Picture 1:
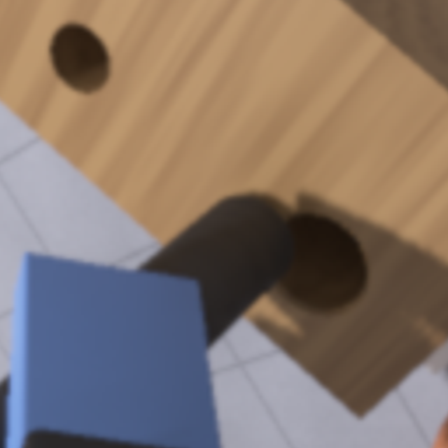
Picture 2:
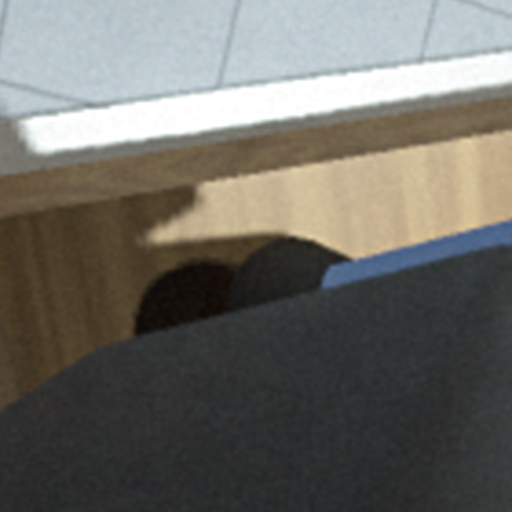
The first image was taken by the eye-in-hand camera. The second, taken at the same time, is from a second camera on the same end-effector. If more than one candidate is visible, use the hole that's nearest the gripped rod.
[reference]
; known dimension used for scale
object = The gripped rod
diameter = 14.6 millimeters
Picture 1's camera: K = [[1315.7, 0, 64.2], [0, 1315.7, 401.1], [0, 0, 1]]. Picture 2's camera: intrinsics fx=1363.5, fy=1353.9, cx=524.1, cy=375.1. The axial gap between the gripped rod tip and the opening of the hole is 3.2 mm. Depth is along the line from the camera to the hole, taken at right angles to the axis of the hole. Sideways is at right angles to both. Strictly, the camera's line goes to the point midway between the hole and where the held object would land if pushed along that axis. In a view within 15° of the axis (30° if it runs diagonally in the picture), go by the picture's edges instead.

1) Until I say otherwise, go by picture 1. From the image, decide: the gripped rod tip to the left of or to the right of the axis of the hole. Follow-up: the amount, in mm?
left, 9.3 mm
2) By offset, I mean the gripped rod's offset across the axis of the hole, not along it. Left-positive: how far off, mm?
9.3 mm
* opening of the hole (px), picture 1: (315, 264)
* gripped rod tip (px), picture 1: (248, 241)
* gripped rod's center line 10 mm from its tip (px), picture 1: (215, 270)
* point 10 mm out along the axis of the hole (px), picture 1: (284, 297)
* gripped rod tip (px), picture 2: (289, 298)
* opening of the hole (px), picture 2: (204, 330)
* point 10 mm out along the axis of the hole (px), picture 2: (234, 349)
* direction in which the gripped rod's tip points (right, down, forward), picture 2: [-0.54, -0.27, 0.80]
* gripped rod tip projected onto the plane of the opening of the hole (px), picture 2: (279, 293)
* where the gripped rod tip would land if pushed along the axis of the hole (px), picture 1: (258, 231)
